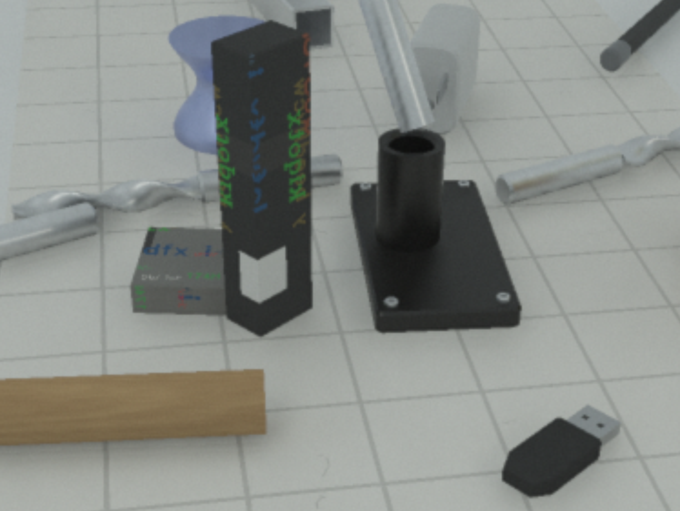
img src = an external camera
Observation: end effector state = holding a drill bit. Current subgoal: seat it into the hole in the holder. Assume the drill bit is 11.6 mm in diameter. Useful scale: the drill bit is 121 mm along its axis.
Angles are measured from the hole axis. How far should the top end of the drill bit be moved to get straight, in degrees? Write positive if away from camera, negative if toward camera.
-22.2°
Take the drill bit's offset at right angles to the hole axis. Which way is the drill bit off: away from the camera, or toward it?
toward
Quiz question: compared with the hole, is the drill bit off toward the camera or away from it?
Toward it
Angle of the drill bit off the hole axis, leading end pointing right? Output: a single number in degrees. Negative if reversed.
20.5
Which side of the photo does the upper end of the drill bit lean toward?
The left.
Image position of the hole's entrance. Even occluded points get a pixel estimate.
(411, 141)
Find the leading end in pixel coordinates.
(418, 130)
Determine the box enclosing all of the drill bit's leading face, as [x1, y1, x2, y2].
[405, 126, 432, 135]
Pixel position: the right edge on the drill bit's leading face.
(432, 126)
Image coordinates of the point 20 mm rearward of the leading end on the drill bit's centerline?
(399, 69)
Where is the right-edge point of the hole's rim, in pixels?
(434, 142)
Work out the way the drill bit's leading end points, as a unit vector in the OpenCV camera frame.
[0.31, 0.92, 0.25]
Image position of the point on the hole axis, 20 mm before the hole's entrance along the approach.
(414, 84)
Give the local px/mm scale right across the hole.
3.0
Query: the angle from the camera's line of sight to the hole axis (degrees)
64.3
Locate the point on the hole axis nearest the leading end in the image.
(412, 125)
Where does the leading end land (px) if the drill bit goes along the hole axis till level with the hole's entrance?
(417, 147)
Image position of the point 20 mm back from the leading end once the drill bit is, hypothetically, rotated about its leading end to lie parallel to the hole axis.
(421, 71)
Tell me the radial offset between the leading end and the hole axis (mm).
4
